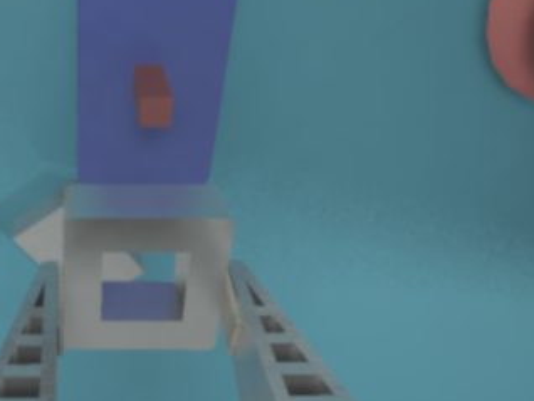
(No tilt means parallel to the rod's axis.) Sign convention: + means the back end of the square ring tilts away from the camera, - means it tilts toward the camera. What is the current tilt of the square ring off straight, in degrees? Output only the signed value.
-5.4
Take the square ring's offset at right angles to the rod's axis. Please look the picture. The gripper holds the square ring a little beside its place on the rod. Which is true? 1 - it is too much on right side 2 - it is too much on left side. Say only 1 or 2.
2
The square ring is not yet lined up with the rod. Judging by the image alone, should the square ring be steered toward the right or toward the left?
Toward the right
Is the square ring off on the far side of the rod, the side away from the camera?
Yes
